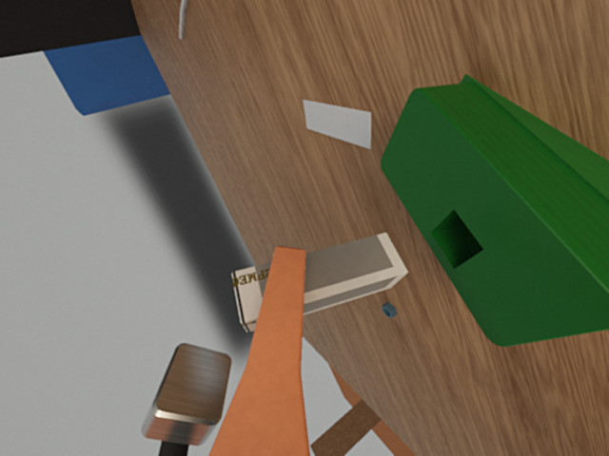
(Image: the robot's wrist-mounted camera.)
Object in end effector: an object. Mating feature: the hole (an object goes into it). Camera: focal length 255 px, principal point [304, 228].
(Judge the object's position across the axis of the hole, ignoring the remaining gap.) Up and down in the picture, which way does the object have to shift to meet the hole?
Up
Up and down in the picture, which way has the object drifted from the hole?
Down
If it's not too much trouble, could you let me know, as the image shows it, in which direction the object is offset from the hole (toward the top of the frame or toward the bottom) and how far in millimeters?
Toward the bottom of the frame, 0.9 mm
